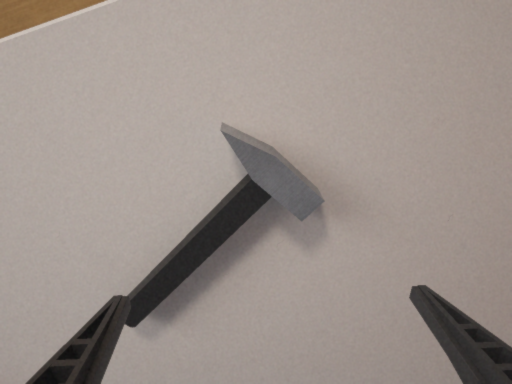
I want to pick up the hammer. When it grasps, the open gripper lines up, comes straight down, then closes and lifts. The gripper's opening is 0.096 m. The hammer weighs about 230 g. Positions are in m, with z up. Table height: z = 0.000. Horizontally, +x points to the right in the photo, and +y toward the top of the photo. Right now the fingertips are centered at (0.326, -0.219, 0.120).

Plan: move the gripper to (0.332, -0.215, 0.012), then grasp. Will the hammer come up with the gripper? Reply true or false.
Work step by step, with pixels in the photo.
Open fingertips: (189, 171) and (338, 169)
Their height above the table: 0.012 m
Way in: clear.
The fingers overlap it by 0.009 m from their tips.
Width at the pads: 0.032 m
Once gripped, the pads press on it about 10° from head-on.
Weight: about 230 g
Center of mass: (265, 185), 0.012 m horizontally from the middle of where it's gripped
The pads can hold that.
Answer: true
